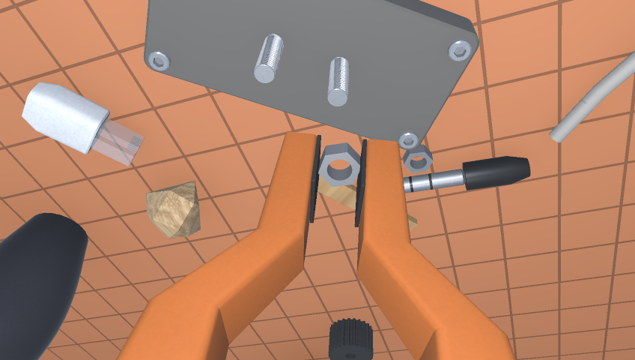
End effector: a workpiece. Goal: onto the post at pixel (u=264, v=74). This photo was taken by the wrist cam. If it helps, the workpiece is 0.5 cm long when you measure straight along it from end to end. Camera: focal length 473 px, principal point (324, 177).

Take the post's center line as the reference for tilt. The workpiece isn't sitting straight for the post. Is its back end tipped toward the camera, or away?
Toward
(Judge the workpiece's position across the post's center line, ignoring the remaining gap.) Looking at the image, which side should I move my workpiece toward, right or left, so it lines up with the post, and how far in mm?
Left, 23.6 mm
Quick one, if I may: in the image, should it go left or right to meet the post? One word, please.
left
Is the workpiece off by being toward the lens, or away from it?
Away from the lens, 9.5 mm.
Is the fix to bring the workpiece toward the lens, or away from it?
Toward the lens, 9.5 mm.
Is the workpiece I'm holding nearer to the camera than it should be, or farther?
It's farther than it should be.
